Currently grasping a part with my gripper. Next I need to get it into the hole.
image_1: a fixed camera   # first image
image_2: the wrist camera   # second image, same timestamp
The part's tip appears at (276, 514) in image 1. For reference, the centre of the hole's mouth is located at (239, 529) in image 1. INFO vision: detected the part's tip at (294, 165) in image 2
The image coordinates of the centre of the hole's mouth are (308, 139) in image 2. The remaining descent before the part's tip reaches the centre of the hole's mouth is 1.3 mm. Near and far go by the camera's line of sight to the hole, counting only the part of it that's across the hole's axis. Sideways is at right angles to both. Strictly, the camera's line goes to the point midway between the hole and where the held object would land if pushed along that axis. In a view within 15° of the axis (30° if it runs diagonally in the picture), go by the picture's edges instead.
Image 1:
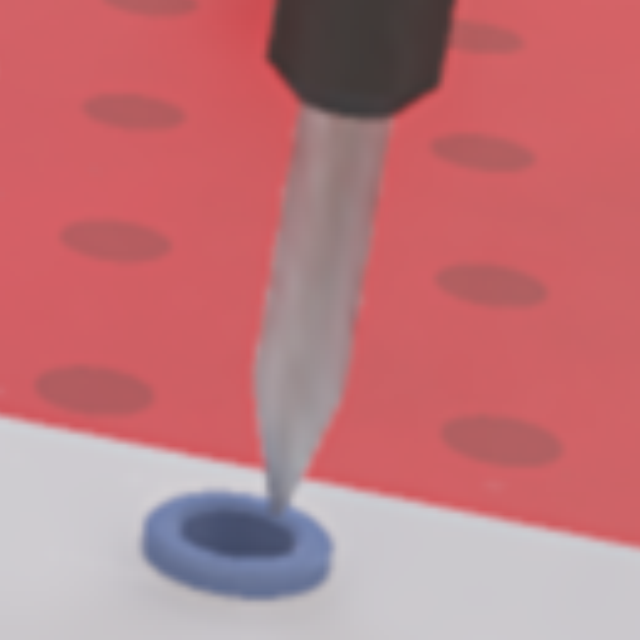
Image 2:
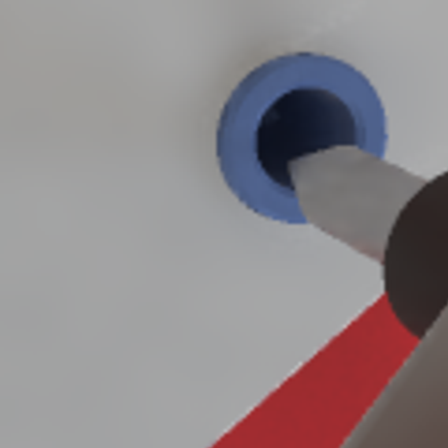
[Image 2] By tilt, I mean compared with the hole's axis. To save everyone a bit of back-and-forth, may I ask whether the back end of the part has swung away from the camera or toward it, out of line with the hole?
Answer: Away
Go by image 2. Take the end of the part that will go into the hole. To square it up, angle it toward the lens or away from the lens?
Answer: Away from the lens
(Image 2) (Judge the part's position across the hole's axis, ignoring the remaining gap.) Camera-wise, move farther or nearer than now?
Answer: Farther
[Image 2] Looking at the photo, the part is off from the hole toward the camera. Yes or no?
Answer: Yes
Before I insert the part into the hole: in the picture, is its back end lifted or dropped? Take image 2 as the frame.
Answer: Dropped
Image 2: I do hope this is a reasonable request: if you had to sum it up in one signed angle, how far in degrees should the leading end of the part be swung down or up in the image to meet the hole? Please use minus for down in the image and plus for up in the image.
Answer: -3°
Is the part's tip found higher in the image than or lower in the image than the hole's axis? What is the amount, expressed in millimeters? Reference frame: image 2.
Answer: 1.8 mm lower
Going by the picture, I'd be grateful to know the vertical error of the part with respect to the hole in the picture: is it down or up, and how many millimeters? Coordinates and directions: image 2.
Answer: Down, 1.8 mm
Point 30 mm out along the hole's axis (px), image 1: (306, 42)
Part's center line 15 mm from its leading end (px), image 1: (318, 269)
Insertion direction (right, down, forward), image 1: [-0.07, 0.91, 0.42]
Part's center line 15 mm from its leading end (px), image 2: (384, 211)
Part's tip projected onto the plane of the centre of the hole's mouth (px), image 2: (288, 163)
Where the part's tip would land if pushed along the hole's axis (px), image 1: (273, 533)
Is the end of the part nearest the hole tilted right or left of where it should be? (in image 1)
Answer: left
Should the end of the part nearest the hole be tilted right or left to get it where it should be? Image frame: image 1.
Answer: right
